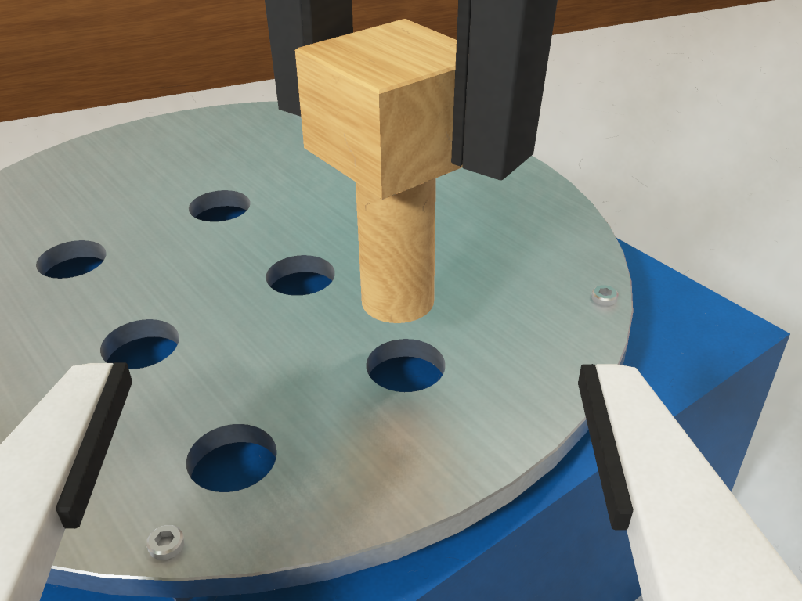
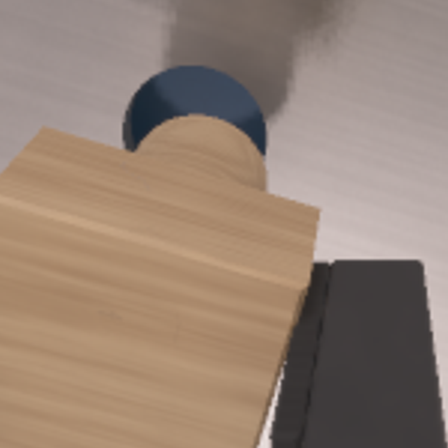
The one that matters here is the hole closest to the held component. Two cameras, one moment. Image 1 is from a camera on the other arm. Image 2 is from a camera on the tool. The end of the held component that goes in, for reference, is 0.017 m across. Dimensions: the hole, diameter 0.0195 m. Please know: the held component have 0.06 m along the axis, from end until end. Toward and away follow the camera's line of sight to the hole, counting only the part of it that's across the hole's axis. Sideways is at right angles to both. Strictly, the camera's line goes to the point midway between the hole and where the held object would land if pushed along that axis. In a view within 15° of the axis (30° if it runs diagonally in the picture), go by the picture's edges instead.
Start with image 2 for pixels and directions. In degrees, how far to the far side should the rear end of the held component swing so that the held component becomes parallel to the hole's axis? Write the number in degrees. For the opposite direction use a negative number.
0

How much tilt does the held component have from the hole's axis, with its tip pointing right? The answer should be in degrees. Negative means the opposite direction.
0

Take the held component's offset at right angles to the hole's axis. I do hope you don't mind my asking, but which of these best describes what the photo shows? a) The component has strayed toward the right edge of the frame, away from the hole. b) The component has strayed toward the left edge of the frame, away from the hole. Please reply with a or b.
a

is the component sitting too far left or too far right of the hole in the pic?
too far right
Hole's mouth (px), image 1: x=405, y=364
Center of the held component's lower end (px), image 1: x=397, y=300
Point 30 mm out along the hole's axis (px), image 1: x=405, y=264
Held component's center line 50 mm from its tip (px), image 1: x=394, y=99
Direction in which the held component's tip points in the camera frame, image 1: [0.01, 0.79, 0.61]
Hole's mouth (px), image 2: x=194, y=136
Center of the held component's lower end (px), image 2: x=199, y=182
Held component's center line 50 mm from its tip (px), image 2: x=129, y=340
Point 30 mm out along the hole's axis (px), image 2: x=159, y=203
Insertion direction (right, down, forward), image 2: [-0.01, -0.36, 0.93]
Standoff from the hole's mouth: 0.018 m
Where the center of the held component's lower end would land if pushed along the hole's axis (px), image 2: x=217, y=144
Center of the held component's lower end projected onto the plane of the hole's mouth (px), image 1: x=398, y=357
